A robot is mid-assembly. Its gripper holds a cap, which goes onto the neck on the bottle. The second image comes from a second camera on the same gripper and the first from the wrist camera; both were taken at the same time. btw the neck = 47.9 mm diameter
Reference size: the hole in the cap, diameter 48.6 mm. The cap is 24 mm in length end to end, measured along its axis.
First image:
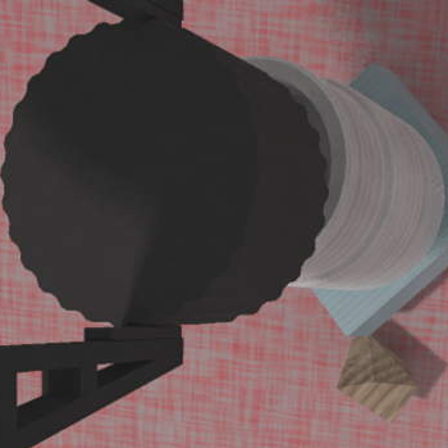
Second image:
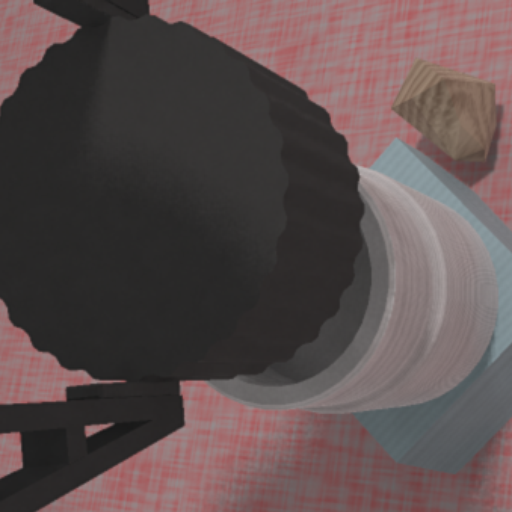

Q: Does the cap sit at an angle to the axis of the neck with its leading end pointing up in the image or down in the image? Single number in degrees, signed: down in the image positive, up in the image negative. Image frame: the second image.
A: 0
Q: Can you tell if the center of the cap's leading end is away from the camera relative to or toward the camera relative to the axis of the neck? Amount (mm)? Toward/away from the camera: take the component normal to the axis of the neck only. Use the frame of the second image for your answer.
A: Away, 2.7 mm
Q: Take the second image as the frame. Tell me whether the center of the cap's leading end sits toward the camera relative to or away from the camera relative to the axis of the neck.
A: Away
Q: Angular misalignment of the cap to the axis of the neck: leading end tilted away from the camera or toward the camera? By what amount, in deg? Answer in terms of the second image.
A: 0°
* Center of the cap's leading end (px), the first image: [209, 192]
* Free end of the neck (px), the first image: [248, 164]
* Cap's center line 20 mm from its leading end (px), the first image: [141, 176]
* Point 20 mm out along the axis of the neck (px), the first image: [192, 146]
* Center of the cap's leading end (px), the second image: [221, 223]
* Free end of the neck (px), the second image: [272, 279]
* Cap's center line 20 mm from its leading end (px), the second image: [143, 204]
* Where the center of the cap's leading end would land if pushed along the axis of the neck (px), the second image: [267, 235]
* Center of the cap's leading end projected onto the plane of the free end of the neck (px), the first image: [249, 202]
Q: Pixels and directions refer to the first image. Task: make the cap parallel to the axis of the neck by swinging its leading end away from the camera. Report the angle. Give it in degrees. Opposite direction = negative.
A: 0
